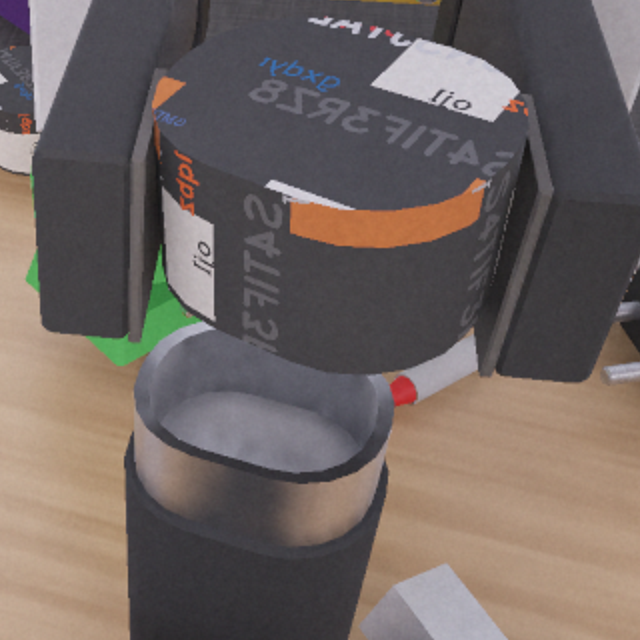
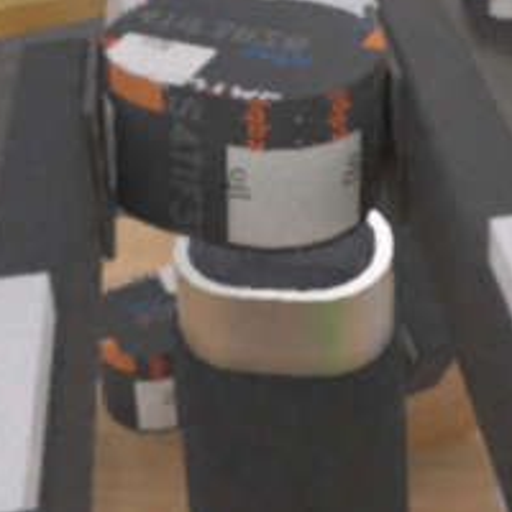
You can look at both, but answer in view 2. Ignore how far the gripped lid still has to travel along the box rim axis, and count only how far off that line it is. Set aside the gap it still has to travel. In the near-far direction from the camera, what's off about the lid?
It's too near the camera.

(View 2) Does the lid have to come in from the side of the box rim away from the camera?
No

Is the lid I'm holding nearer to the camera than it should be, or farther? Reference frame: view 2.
It's nearer than it should be.

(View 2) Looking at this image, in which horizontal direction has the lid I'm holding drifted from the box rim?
To the left.

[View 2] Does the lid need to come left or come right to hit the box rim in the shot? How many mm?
Right, 4.7 mm

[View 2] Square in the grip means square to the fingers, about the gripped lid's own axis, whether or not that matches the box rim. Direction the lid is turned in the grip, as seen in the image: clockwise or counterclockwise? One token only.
clockwise

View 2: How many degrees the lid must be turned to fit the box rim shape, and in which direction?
15° counterclockwise

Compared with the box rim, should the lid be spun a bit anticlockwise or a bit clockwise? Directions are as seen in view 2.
anticlockwise

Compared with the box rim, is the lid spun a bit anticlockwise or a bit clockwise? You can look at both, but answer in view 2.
clockwise

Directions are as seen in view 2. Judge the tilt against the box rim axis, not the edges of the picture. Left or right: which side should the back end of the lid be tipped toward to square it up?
Left

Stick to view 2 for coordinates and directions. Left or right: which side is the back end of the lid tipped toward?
Right
